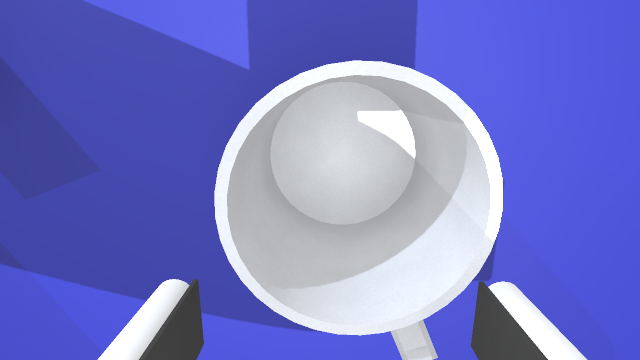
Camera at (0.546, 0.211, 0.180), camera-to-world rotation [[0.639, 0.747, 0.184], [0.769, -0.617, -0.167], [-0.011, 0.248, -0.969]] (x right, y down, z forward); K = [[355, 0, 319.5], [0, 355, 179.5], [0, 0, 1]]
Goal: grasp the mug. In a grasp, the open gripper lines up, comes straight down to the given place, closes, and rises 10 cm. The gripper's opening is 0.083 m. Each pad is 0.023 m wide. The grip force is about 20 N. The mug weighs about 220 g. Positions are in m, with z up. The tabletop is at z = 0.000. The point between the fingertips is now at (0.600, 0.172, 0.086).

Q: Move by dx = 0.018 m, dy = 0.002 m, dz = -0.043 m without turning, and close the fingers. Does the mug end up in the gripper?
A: Yes.

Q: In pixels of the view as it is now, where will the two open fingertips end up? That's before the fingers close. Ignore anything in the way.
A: (268, 276) and (461, 277)

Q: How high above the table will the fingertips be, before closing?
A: 0.042 m

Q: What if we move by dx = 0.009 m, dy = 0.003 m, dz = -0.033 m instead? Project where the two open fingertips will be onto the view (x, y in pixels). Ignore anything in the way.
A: (250, 272) and (459, 273)

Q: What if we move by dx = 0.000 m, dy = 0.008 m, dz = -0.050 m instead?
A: (252, 232) and (442, 233)

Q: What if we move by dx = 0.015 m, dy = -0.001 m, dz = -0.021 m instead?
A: (247, 305) and (471, 307)

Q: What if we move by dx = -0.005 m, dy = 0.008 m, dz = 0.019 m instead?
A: (184, 326) and (522, 329)
